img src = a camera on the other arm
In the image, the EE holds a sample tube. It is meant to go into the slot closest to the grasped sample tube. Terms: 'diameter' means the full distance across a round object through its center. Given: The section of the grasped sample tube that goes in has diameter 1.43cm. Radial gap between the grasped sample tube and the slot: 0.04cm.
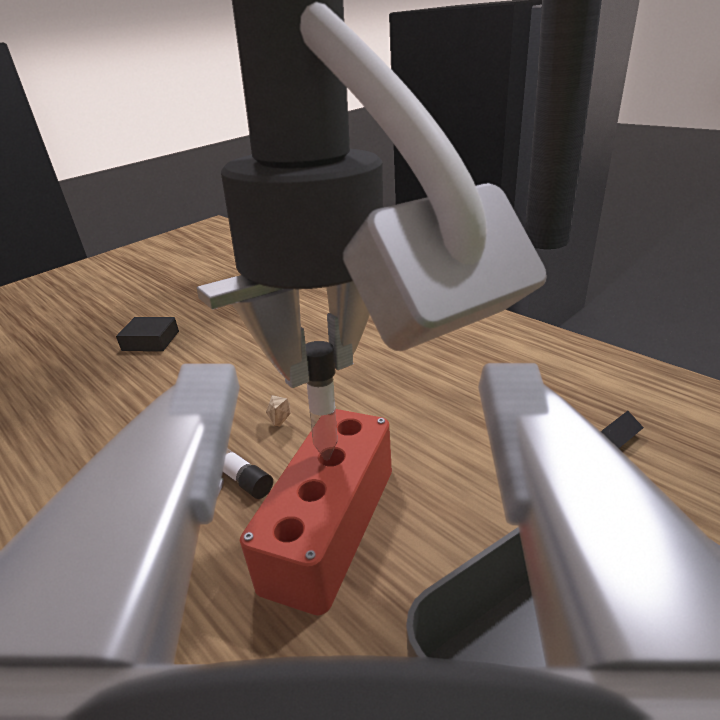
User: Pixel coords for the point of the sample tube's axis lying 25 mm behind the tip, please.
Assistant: (323, 424)
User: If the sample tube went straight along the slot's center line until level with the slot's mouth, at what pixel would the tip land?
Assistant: (326, 458)
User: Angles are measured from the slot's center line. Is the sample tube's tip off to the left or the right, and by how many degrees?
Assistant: The left, 2.5°
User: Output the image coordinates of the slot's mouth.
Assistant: (331, 456)
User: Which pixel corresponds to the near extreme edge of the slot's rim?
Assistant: (333, 465)
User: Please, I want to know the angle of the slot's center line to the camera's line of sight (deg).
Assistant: 47.2
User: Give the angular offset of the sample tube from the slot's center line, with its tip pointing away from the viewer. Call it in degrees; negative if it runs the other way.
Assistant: -2.8
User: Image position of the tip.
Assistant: (326, 458)
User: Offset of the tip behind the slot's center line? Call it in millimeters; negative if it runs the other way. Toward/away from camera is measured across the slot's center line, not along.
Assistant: -1.3
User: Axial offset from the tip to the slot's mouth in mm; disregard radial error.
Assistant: 0.3 mm
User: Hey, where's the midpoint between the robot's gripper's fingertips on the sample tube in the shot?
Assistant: (320, 373)
